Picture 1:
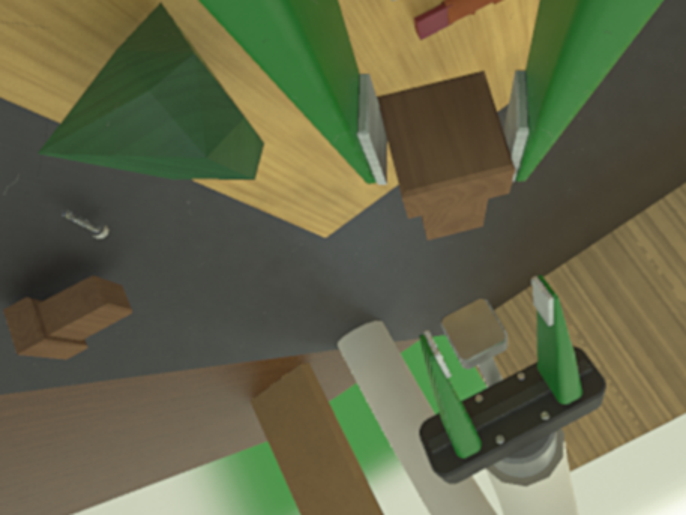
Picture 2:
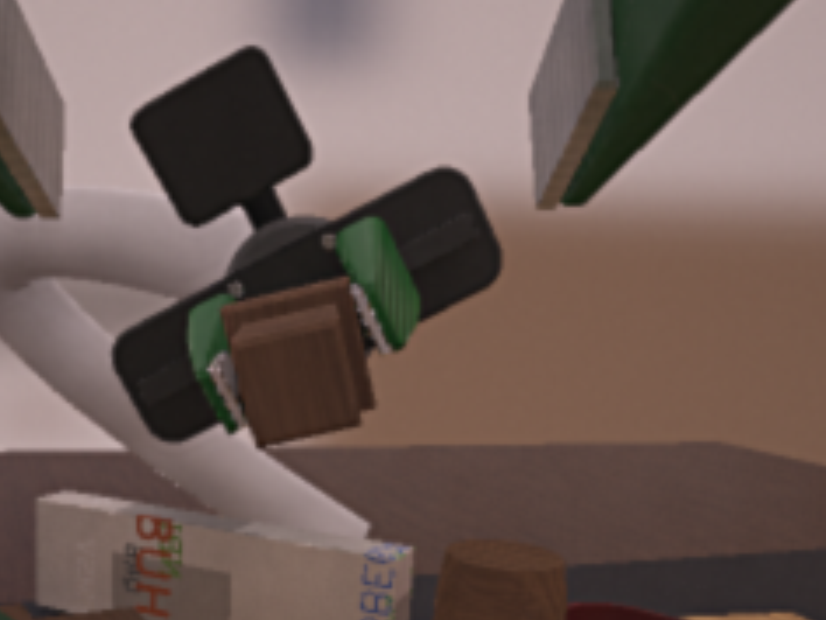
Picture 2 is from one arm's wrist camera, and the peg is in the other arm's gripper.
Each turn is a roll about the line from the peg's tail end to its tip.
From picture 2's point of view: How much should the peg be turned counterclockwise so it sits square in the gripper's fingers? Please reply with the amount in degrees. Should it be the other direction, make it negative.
14
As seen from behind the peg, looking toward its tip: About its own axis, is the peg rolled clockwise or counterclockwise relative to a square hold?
counterclockwise
